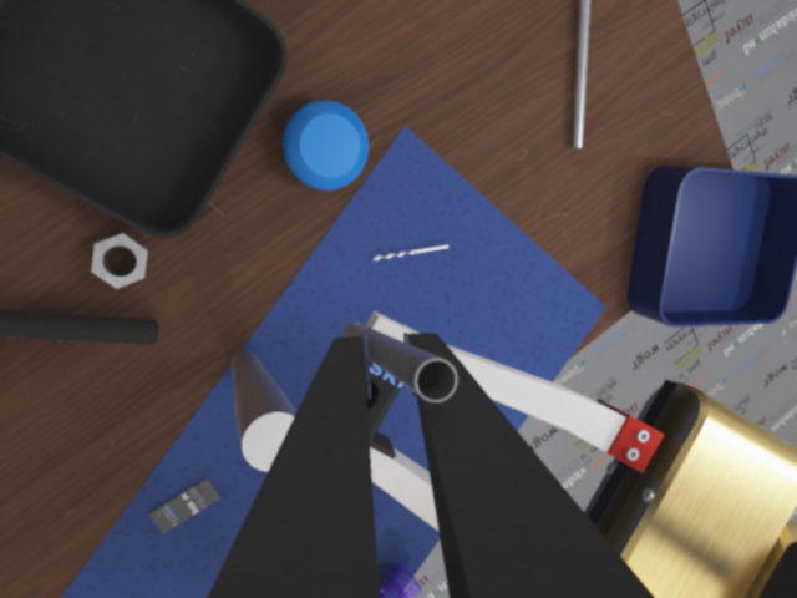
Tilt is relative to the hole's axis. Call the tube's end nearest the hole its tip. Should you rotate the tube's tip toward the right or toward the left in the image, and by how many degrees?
Toward the right, 9°

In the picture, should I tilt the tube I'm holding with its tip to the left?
No

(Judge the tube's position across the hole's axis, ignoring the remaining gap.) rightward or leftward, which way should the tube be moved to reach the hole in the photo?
rightward

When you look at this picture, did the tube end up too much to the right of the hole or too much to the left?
left

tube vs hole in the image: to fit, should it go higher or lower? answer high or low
low

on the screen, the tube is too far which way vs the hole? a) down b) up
b
